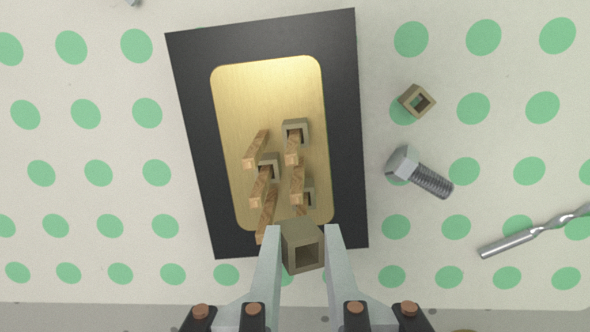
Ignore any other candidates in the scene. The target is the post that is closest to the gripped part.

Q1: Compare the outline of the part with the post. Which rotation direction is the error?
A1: Clockwise

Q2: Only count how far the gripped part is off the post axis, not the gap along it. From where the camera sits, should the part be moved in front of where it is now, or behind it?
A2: in front

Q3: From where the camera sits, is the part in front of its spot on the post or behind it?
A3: behind

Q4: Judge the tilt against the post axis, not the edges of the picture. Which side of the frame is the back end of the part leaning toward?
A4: Right

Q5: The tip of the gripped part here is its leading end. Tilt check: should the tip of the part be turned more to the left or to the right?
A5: right

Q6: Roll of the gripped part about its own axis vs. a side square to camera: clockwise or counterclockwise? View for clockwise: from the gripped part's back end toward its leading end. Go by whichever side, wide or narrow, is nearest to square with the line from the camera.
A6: clockwise
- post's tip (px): (296, 200)
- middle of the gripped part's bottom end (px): (291, 233)
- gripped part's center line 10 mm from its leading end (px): (299, 244)
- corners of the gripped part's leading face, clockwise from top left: (274, 221), (308, 214), (308, 244), (275, 252)
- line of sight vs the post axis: 25°
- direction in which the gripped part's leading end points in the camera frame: [-0.35, -0.33, 0.87]
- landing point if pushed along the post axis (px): (294, 208)
